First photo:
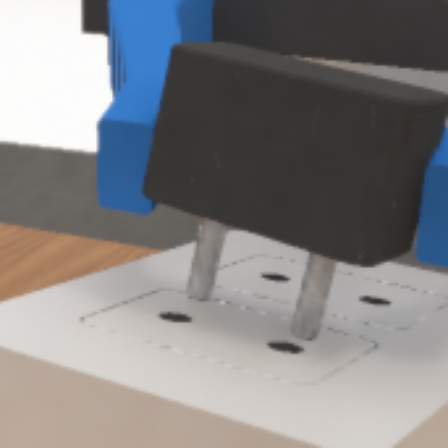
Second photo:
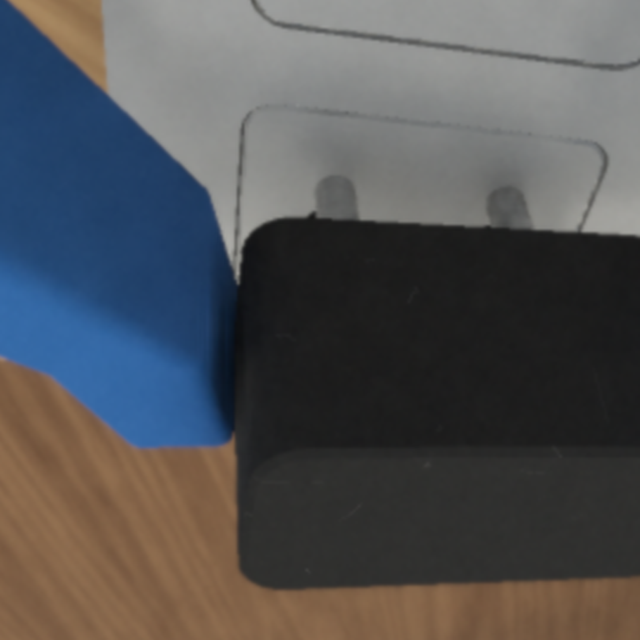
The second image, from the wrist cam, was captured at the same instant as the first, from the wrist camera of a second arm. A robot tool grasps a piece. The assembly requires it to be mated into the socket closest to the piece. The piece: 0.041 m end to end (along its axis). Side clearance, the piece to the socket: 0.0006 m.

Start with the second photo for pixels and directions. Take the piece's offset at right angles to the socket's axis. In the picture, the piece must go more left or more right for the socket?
More left
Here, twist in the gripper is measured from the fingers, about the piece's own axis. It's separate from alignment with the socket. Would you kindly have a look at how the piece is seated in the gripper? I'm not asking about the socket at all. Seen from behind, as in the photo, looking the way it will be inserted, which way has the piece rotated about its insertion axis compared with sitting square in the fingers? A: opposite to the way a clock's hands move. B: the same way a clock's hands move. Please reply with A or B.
B
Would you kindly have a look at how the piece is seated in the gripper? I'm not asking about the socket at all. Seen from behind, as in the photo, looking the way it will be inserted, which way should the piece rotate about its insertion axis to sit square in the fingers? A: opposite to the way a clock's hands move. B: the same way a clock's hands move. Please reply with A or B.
A
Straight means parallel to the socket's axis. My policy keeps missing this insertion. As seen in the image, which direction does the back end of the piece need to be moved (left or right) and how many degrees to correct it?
Left, 5 degrees
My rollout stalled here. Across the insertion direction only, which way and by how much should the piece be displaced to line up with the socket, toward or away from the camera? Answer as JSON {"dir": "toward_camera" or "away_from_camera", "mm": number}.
{"dir": "away_from_camera", "mm": 7.0}
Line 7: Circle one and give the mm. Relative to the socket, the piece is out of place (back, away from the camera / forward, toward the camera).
Forward, toward the camera, 7.0 mm
